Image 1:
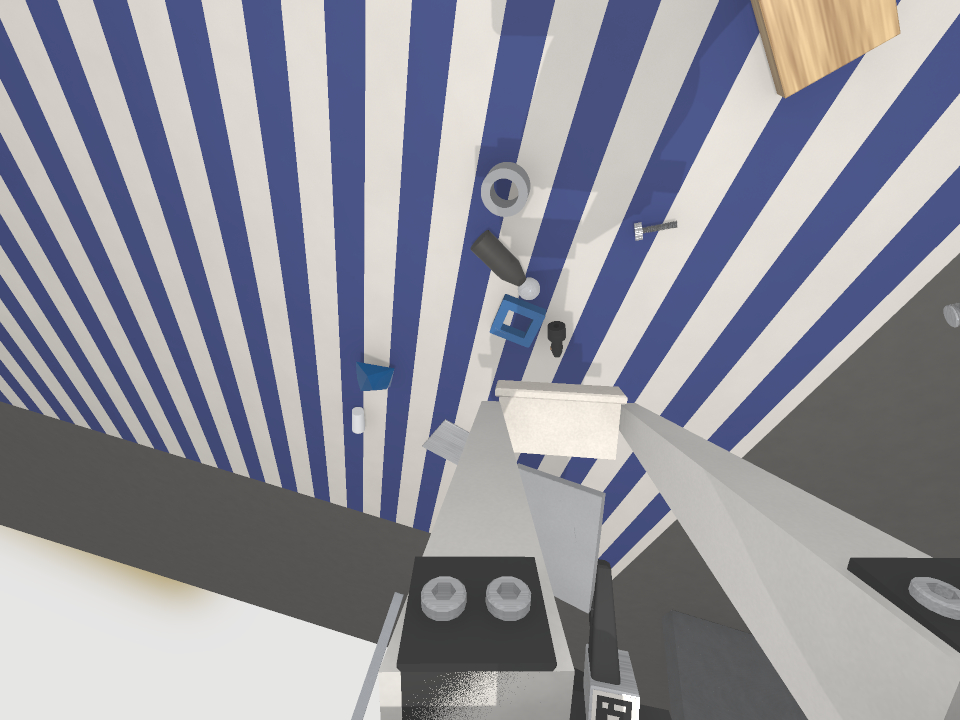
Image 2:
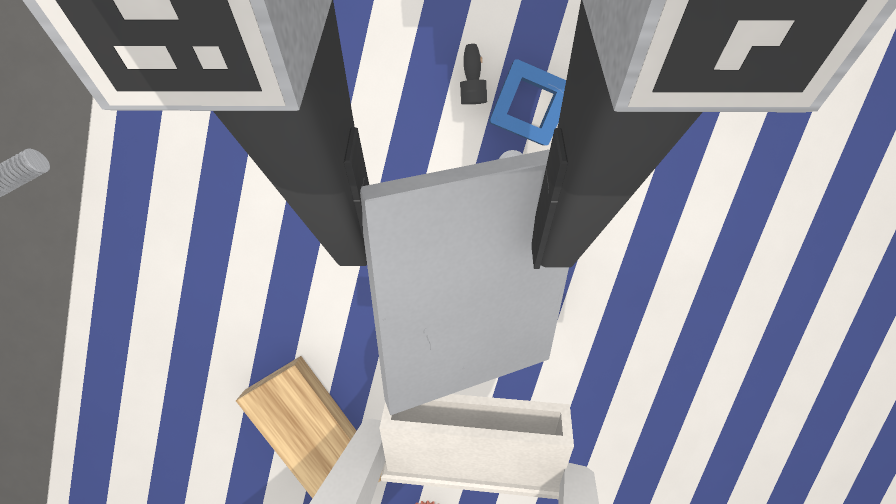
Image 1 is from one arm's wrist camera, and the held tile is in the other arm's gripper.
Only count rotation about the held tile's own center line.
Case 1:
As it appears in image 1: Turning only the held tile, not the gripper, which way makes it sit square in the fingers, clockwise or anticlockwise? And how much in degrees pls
Anticlockwise, 23.5 degrees

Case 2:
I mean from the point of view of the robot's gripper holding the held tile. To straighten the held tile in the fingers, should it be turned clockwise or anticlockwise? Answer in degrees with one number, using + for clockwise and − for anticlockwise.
23.5

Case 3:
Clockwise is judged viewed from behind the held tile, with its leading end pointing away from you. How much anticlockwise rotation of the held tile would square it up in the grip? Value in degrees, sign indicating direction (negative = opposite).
-23.5

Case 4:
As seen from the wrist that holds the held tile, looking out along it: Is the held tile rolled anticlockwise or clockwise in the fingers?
Anticlockwise
